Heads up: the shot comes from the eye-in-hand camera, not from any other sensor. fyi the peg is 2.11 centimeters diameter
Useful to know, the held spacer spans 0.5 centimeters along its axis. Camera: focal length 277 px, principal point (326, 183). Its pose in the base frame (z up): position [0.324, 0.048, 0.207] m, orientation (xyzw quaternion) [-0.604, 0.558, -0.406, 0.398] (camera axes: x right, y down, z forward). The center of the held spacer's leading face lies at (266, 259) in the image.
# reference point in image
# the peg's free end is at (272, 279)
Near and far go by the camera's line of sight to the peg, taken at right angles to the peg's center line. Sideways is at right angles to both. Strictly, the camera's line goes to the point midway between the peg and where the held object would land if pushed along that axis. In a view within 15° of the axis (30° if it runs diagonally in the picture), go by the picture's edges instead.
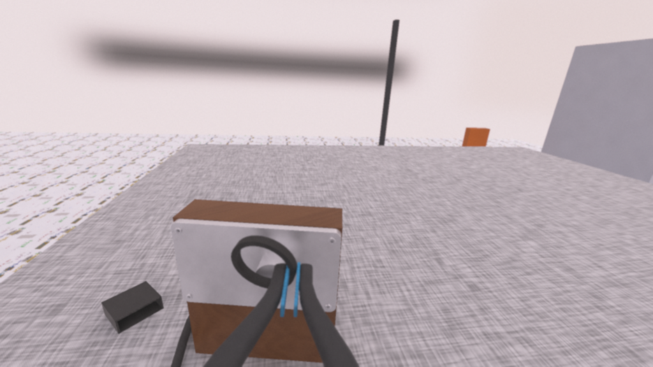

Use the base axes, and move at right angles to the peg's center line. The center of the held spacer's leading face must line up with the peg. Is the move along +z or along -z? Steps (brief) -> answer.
Move right ≈ 7.0 mm, along [0.00, -0.95, -0.31]
Move farther from the camera ≈ 16.6 mm, along [0.00, 0.31, -0.95]
z: 7.0 × -0.31 + 16.6 × -0.95 = -17.9 mm
So: -z

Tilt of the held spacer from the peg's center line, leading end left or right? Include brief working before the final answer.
Leading end at (266, 259)
10 mm back along its center line: (258, 274)
If it were straight, that would be at (261, 271)
The difference has a component of 1.8 px left
At about 1.95 px/mm, that's 1.8 / 1.95 = 0.9 mm
Its tail end leans asin(0.9 / 10) = 5° that way, so its leading end points right
So: right

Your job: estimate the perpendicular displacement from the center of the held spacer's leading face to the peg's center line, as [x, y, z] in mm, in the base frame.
[0.0, -1.5, -17.9]

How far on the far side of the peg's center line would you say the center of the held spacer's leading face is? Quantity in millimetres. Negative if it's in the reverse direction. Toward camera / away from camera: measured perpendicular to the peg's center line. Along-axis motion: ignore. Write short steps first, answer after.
Leading end at (266, 259), peg at (272, 279)
Gap along the axis ≈ 5.8 mm
Pushed straight on, it lands at (268, 253)
Its miss has a component of 23.4 px closer to the camera
Scale that way ≈ 1.41 px/mm
Offset = 23.4 / 1.41 = 16.6 mm
So: -16.6

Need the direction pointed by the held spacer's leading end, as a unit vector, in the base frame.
[0.96, -0.17, 0.21]

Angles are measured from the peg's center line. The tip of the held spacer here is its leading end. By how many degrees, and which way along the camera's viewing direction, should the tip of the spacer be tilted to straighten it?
15° away from the camera

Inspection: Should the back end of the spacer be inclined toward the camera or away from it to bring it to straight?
The back end should be inclined 15° toward the camera.

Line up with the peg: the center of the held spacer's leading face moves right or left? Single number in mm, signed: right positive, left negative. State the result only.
+7.0

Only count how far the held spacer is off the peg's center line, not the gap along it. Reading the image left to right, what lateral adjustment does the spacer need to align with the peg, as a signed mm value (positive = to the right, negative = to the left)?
+7.0 mm

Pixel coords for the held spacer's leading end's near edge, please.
(272, 238)

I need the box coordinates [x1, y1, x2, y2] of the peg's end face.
[254, 264, 289, 293]

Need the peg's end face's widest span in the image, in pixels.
36

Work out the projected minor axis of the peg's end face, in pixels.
28

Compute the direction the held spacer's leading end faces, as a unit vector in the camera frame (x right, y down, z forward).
[0.22, -0.53, 0.82]
